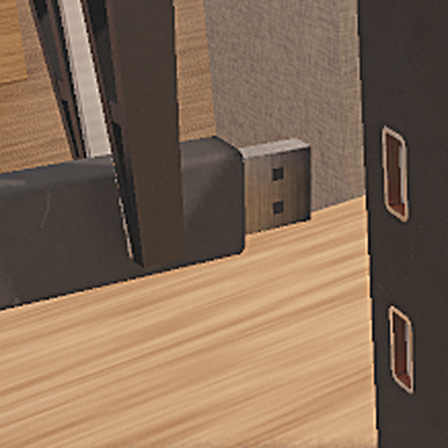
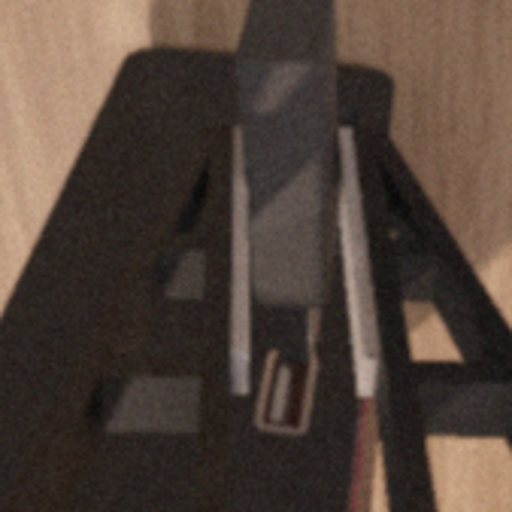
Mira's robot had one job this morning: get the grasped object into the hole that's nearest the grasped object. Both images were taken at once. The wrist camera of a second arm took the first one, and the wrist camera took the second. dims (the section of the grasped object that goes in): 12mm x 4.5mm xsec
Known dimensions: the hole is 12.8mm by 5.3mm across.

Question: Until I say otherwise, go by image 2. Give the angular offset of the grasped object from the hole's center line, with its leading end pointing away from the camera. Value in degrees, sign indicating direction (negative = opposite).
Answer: 4
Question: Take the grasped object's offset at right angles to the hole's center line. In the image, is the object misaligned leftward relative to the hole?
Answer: No
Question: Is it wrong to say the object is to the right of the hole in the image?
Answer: No
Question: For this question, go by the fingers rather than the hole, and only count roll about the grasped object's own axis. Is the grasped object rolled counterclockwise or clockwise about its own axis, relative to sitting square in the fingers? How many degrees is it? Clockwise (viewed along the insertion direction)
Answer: 9° clockwise
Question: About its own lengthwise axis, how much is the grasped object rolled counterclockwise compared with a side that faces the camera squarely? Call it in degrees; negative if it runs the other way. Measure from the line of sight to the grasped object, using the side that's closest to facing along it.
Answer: -9
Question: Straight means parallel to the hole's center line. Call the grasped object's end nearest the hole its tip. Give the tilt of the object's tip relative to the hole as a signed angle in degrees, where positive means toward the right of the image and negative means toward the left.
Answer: +3°
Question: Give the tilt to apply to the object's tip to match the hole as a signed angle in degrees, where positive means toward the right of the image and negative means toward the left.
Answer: -3°
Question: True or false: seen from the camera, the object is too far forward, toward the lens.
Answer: True
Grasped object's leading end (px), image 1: x=304, y=179
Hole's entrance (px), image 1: x=395, y=174
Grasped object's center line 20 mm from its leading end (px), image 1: x=179, y=204
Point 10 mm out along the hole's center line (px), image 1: x=338, y=189
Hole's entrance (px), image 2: x=287, y=390
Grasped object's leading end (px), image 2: x=300, y=327
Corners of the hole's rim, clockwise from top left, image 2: x=274, y=353, x=311, y=358, x=300, y=430, x=260, y=424
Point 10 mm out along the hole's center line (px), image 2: x=288, y=338
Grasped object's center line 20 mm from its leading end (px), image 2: x=295, y=213
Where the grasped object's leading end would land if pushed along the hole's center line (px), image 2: x=297, y=404
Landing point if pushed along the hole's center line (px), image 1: x=389, y=157
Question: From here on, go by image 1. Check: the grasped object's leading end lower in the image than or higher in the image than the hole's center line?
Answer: Higher
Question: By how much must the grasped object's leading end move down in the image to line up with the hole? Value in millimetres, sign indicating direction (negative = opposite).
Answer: 2.7
